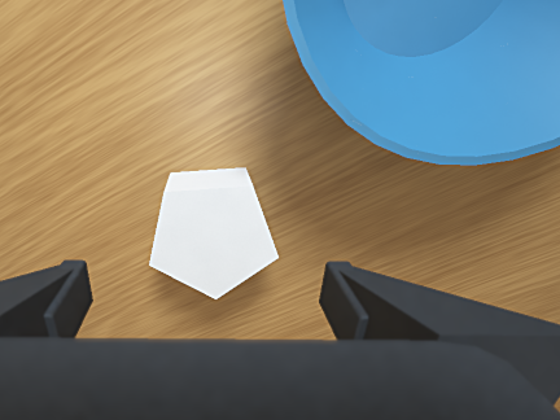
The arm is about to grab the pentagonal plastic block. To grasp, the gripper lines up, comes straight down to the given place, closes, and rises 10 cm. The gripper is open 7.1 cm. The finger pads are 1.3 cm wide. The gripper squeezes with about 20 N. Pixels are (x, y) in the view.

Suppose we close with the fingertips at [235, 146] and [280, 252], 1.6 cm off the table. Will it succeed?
Yes
